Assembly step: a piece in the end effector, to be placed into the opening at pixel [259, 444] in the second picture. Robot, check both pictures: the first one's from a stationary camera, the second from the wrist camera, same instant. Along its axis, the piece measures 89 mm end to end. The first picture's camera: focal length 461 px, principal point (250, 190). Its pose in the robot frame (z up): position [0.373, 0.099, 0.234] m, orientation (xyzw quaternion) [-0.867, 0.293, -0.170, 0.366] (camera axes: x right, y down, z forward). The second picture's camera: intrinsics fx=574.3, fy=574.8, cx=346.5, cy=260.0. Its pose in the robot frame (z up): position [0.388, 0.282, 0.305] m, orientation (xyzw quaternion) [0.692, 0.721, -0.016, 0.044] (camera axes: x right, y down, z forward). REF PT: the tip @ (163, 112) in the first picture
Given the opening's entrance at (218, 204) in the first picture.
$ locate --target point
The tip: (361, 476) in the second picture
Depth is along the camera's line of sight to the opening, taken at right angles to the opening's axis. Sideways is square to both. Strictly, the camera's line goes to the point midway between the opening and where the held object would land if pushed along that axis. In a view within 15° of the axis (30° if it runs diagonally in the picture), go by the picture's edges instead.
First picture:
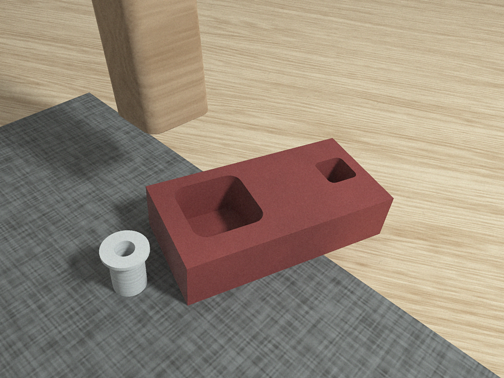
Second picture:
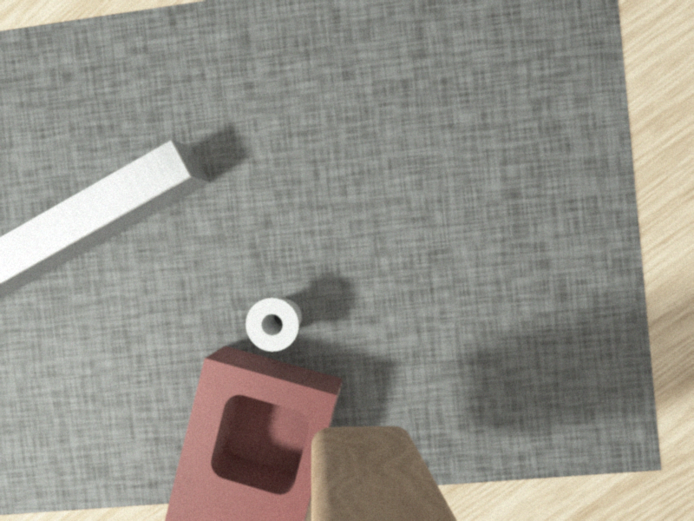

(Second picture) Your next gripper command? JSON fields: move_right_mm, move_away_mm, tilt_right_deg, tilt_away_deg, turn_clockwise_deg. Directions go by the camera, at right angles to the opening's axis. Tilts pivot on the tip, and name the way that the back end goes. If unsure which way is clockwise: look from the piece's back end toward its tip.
{"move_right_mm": -41.2, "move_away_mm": 17.6, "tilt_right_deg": -8, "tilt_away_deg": 5, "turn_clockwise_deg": 15}

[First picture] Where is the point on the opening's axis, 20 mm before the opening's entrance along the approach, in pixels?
(219, 173)

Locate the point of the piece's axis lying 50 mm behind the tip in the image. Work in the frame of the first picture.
(145, 9)

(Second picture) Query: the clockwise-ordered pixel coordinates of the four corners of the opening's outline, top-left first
(228, 390), (312, 414), (290, 498), (207, 473)

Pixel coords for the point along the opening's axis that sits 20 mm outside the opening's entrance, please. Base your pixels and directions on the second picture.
(247, 463)

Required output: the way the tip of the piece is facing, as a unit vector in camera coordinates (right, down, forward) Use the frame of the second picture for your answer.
[-0.07, -0.01, 1.00]

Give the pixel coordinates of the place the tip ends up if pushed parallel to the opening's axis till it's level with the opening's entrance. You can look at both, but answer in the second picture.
(366, 445)

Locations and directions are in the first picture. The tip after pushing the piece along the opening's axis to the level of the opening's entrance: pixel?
(165, 159)
